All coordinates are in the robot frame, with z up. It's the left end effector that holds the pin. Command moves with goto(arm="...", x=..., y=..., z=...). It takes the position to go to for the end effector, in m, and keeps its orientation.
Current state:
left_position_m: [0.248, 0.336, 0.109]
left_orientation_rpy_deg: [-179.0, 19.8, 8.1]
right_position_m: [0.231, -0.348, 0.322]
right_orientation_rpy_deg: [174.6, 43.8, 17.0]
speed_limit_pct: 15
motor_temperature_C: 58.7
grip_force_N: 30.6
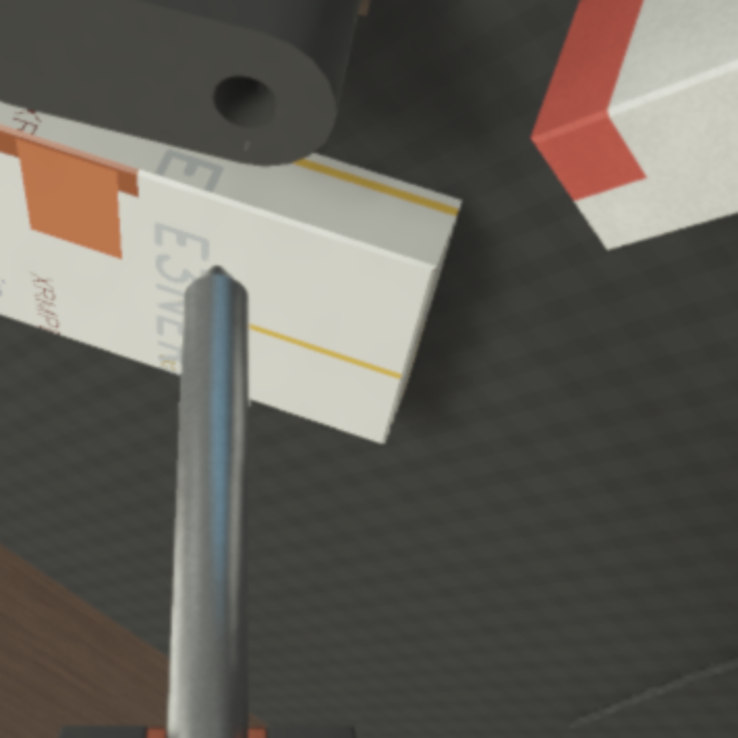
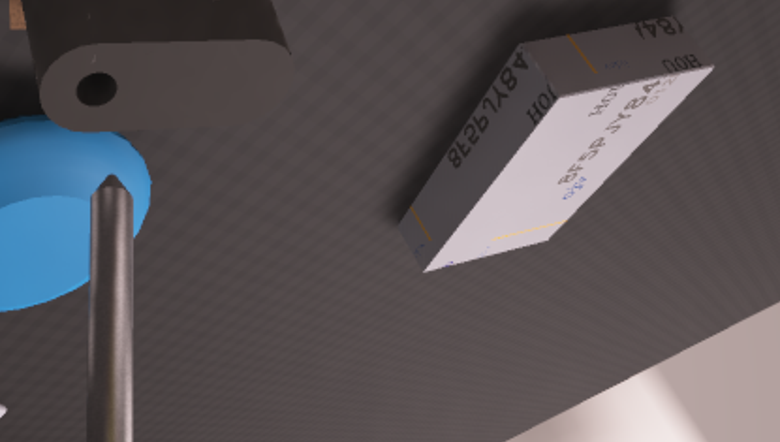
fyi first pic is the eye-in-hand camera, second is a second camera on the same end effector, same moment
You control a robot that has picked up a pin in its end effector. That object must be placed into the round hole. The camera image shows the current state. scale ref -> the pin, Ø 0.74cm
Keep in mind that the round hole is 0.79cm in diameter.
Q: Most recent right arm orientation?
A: [174.6, 43.8, 17.0]
